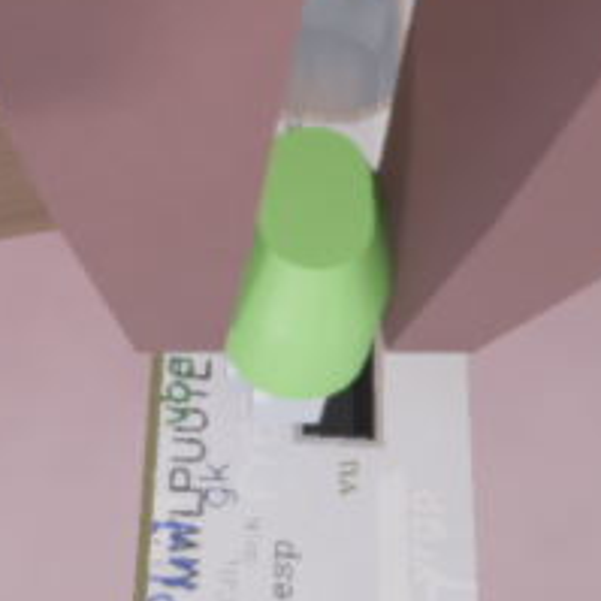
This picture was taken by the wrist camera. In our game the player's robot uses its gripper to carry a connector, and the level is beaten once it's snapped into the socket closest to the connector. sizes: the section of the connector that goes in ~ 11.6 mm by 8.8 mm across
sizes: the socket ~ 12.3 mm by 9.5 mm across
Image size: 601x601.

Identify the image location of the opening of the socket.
(338, 381)

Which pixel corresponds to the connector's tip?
(280, 369)

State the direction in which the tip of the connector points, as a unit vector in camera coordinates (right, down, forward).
[0.02, 0.40, 0.92]

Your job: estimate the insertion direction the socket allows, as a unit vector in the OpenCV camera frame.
[0.00, 0.42, 0.91]

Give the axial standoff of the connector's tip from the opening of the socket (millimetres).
1.8 mm

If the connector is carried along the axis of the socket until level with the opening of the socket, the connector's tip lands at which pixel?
(279, 376)

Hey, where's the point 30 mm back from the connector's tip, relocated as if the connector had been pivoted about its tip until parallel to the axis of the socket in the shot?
(317, 214)

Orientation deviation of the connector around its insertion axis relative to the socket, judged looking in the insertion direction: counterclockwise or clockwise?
counterclockwise

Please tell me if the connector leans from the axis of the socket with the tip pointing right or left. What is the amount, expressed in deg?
right, 1°
